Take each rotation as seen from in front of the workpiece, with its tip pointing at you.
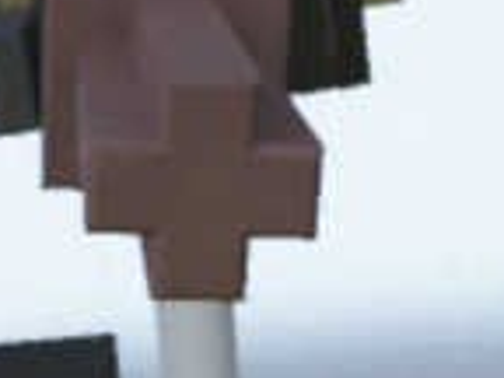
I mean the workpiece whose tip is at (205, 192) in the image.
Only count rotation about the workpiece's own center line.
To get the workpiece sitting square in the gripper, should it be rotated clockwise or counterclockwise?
Counterclockwise

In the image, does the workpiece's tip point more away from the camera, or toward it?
Toward
